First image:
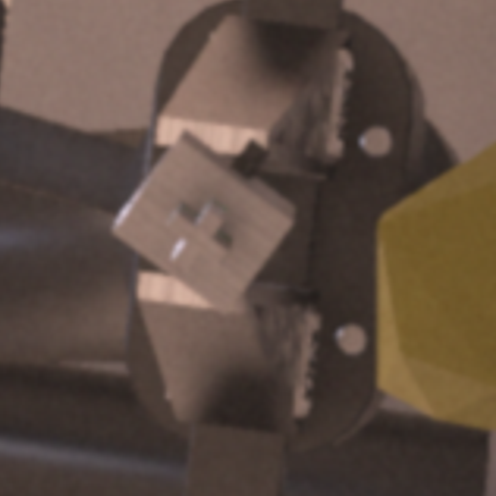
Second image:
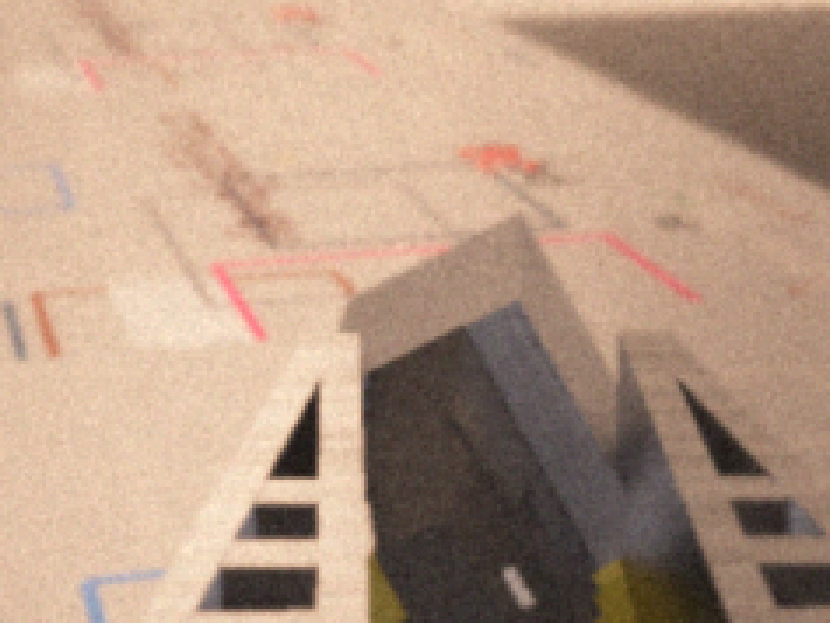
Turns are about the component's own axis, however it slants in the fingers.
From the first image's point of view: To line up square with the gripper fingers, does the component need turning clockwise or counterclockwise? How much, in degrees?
29° counterclockwise

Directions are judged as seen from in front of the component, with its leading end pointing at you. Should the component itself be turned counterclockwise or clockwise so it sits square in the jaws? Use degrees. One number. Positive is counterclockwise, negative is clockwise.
29

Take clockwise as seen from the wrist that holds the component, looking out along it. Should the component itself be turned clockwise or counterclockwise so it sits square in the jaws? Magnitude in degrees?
29° clockwise

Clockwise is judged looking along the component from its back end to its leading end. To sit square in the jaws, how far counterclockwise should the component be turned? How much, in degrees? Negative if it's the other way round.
-29
